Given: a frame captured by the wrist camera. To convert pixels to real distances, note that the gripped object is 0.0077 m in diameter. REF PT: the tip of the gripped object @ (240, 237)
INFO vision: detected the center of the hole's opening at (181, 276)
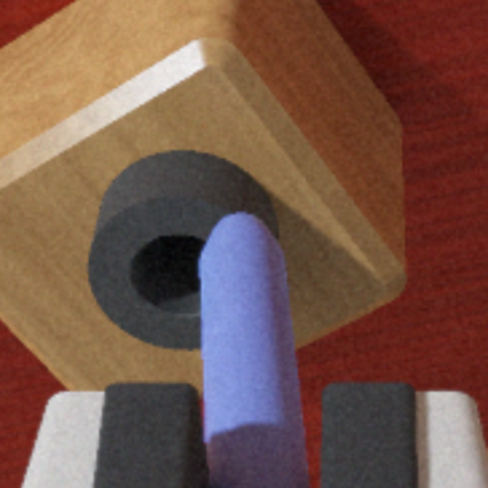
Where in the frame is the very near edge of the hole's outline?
(185, 236)

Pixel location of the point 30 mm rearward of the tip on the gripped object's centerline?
(255, 437)

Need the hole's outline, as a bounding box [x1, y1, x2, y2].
[132, 236, 229, 315]

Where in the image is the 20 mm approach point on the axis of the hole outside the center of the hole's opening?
(160, 408)

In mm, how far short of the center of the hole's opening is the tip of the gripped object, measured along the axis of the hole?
2.6 mm

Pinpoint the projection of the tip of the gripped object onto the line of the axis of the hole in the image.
(178, 292)

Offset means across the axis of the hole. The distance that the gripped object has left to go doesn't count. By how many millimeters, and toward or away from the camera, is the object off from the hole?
7.1 mm toward the camera.

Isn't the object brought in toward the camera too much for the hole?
Yes

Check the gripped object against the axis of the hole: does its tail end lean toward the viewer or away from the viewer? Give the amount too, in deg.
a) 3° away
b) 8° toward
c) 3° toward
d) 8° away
c

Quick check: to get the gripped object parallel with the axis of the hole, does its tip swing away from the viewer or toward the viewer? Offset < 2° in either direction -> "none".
Toward

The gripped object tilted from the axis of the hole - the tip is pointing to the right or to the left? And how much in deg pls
Left, 5°
